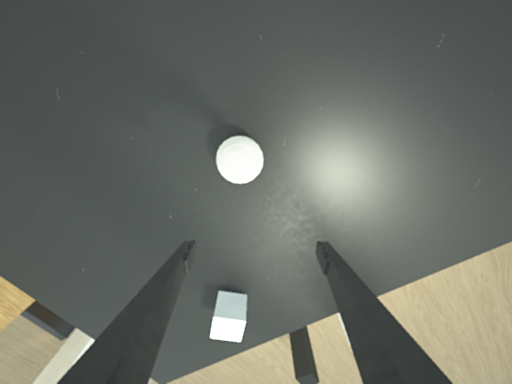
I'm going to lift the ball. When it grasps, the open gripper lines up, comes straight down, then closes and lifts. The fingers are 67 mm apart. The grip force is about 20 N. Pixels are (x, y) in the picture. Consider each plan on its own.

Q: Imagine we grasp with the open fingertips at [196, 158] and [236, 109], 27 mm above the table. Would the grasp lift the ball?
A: No.

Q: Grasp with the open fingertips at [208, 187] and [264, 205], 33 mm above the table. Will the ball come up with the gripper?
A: No

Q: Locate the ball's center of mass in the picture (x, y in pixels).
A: [239, 159]

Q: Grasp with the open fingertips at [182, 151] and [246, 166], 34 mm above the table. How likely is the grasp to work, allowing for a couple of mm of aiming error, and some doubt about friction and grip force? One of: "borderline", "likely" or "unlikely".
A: unlikely

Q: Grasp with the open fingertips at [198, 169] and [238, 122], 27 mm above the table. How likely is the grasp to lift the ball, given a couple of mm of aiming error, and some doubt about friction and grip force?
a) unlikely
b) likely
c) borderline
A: a

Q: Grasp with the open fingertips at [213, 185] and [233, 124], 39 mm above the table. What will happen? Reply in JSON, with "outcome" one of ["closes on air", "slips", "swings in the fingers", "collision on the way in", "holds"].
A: {"outcome": "slips"}

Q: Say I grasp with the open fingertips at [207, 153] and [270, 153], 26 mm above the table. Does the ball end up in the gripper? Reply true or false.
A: true

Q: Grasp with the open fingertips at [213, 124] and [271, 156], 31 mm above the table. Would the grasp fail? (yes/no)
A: yes

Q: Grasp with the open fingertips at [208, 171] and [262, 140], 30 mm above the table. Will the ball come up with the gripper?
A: Yes

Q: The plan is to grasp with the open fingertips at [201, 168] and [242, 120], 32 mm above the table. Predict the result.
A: A finger catches its edge, and pushes it aside.
